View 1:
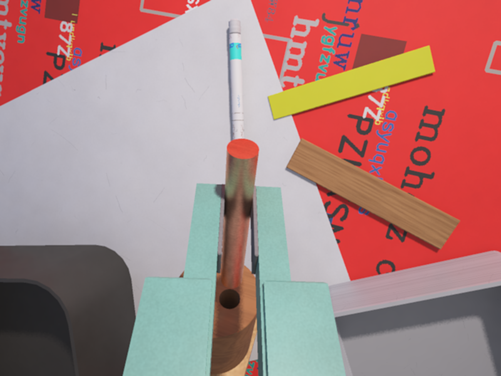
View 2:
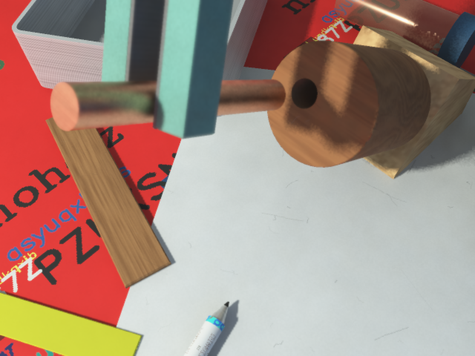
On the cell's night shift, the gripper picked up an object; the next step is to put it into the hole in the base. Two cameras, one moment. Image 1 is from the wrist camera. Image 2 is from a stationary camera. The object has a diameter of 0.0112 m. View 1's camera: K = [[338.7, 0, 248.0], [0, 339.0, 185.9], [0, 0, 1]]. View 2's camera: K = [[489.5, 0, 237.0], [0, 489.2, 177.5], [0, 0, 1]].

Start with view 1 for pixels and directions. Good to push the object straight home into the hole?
Yes. It's lined up and straight, so push it straight in.
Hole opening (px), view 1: [229, 298]
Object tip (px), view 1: [231, 278]
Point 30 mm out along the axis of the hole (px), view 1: [232, 271]
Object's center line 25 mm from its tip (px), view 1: [233, 251]
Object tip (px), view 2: [272, 94]
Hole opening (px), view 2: [304, 93]
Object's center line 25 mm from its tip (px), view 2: [230, 97]
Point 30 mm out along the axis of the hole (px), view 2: [261, 95]
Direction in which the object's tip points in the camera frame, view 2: [0.61, -0.16, 0.77]
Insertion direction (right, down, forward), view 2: [0.61, -0.15, 0.77]
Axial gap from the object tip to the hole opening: 22.6 mm
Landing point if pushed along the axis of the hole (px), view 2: [304, 93]
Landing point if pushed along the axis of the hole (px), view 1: [229, 298]
